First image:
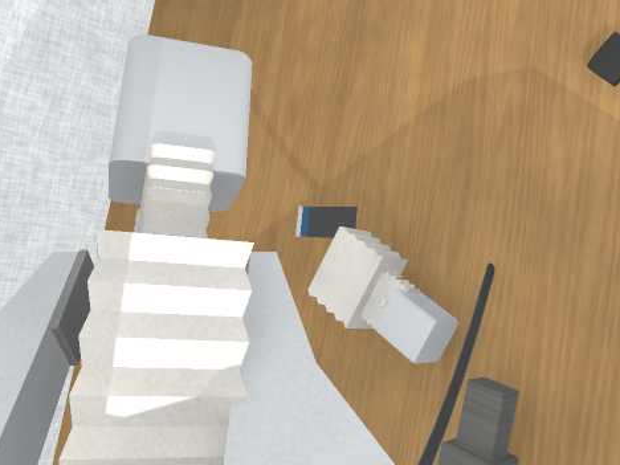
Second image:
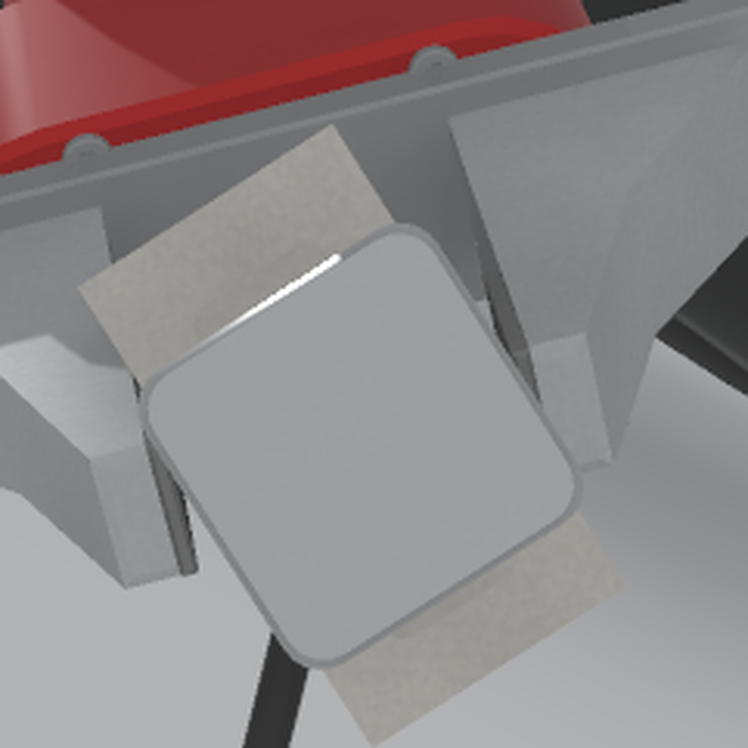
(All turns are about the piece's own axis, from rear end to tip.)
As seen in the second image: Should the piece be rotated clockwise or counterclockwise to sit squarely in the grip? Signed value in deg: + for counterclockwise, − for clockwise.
-18
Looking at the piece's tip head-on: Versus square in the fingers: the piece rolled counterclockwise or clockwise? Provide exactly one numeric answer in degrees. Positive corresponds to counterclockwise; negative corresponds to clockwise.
18
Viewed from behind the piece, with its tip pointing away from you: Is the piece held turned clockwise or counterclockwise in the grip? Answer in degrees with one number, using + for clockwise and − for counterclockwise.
18
